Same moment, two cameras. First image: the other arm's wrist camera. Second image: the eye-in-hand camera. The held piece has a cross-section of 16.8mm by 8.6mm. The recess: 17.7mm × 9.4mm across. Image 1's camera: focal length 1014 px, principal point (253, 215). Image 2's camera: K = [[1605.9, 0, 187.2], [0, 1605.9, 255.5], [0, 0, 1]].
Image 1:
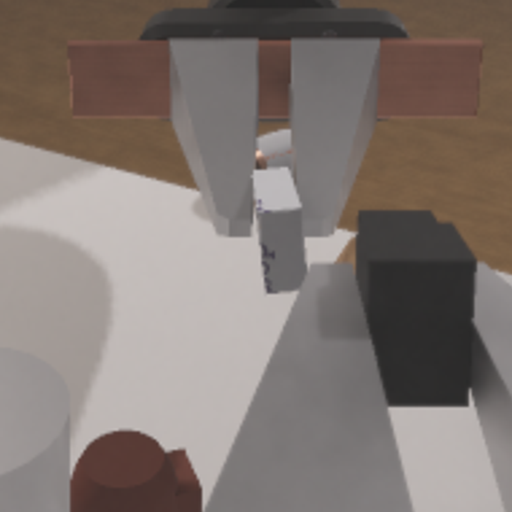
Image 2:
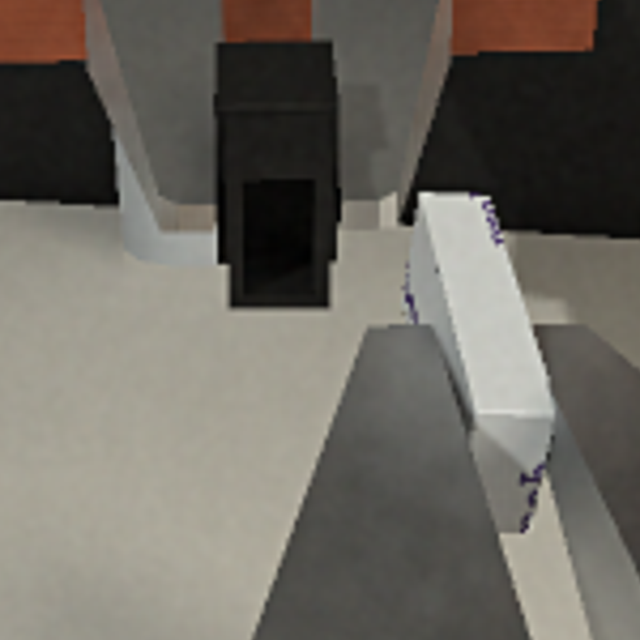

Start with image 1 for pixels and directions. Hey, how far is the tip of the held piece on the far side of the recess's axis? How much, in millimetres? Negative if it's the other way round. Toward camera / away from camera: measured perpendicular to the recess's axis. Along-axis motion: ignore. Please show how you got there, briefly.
Image 1: tip at (283, 251), recess at (392, 265)
Image 2: tip at (443, 249), recess at (279, 239)
Let g be the gap along the axis, d the offset away from image 1's camera, and s the offset to the right in image 1
s ≈ -19.9 mm
In image 1 it looks 9.9 mm out along the axis: 0.33 g - 0.93 d - 0.14 s = 9.9
In image 2 it looks 2.1 mm out along the axis: 0.51 g + 0.83 d - 0.22 s = 2.1
Solving: g = 5.1 mm, d = -5.9 mm
Final answer: -5.9
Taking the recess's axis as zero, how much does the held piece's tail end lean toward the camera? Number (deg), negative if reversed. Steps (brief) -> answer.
Tip at (283, 251)
30 mm back along its center line: (275, 216)
If it were straight, that would be at (281, 211)
The difference has a component of 3.1 px away from the camera
At about 4.31 px/mm, that's 3.1 / 4.31 = 0.7 mm
Its tail end leans asin(0.7 / 30) = 1° that way, so its tip points toward the camera
Final answer: -1
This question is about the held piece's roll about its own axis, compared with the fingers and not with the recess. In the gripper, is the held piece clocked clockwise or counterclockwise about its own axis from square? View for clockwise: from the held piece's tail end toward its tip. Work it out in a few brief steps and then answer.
Across its tip, its midline runs from (261, 254) to (305, 249)
Square in the fingers, that would run from (261, 252) to (305, 251)
So it's rolled about 6° clockwise
Final answer: clockwise
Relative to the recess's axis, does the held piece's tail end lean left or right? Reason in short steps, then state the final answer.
Tip at (283, 251)
30 mm back along its center line: (275, 216)
If it were straight, that would be at (281, 211)
The difference has a component of 6.0 px left
At about 4.46 px/mm, that's 6.0 / 4.46 = 1.3 mm
Its tail end leans asin(1.3 / 30) = 2° that way, so its tip points right
Final answer: left
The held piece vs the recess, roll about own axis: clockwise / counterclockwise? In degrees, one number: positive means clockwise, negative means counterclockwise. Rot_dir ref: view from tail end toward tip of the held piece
6
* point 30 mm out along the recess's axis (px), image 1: (375, 222)
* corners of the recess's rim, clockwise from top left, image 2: (241, 180), (316, 179), (315, 295), (243, 296)
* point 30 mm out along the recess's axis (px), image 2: (284, 374)
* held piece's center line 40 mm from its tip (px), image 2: (498, 456)
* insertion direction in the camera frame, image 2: [0.03, -0.52, 0.85]
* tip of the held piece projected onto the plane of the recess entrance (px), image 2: (439, 229)
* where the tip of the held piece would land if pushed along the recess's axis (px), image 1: (283, 259)
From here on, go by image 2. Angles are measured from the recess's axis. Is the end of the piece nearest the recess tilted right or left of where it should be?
left
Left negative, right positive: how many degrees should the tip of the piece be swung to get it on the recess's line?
2°
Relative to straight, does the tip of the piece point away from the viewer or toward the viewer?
toward
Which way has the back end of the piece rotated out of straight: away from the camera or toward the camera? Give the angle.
Away from the camera, 2°
